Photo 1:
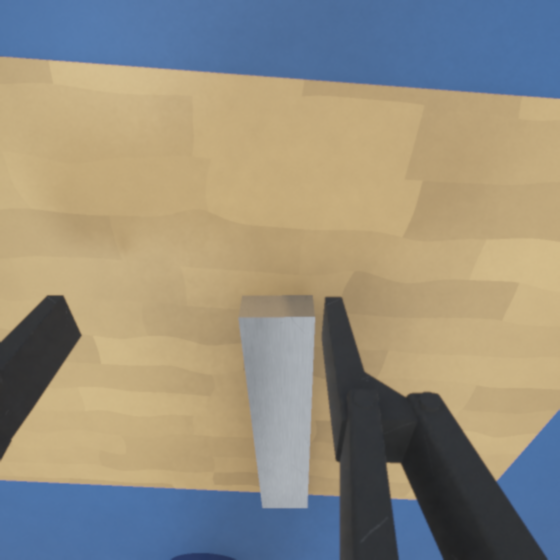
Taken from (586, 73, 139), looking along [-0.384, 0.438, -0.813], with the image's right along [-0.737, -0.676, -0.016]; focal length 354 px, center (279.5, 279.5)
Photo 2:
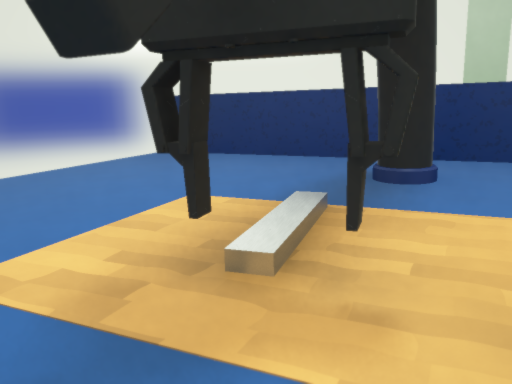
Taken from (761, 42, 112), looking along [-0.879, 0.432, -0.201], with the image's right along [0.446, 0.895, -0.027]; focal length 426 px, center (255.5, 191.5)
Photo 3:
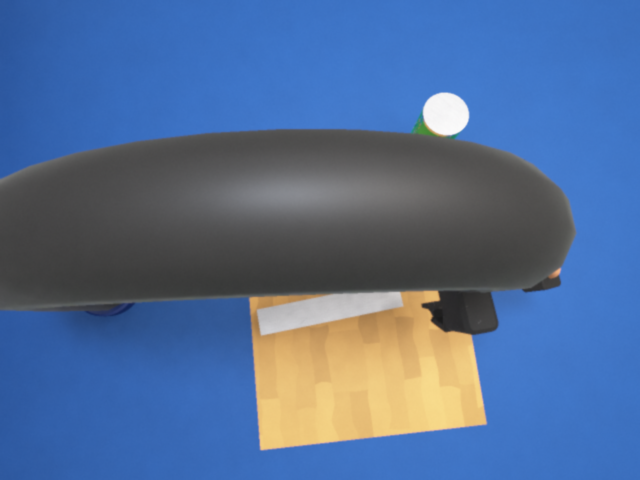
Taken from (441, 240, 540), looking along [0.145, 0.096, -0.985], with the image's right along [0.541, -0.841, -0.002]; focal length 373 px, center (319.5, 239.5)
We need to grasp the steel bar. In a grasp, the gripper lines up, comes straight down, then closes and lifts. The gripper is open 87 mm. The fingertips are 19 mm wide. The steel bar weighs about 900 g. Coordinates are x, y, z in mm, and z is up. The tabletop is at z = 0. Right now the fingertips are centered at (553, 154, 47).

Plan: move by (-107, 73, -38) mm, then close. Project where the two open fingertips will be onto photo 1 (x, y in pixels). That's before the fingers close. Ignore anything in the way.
(214, 425) and (349, 427)

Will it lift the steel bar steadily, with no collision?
Yes

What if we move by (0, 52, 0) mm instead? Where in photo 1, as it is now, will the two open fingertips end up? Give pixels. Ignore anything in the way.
(20, 385) and (229, 388)

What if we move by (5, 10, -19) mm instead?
(74, 293) and (292, 294)
